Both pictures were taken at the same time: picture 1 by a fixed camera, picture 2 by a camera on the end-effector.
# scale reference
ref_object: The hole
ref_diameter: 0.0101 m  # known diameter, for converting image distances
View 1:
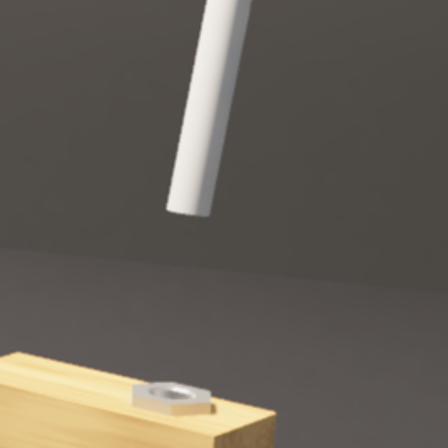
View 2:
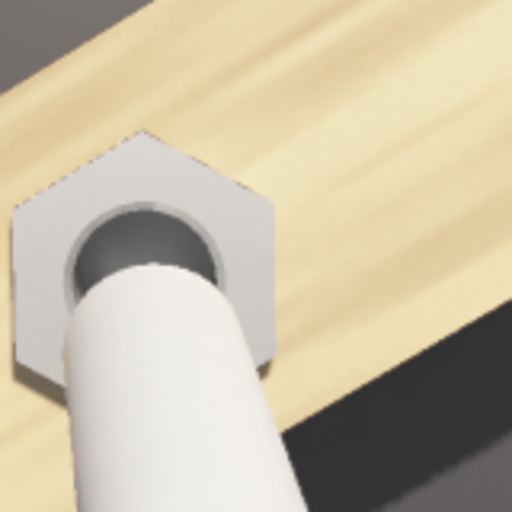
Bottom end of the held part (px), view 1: (188, 212)
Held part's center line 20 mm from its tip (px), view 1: (204, 127)
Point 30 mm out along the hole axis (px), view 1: (184, 269)
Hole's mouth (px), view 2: (144, 283)
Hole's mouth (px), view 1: (171, 393)
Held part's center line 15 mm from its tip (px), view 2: (170, 431)
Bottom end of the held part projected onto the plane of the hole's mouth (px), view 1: (169, 392)
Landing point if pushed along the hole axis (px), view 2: (157, 282)
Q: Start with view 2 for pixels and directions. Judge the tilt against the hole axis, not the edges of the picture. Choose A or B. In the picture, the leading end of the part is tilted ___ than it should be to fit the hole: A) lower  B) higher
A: B
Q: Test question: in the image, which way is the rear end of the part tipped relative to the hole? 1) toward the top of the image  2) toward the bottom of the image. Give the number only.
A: 2
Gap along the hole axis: 43 mm
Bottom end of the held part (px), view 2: (153, 352)
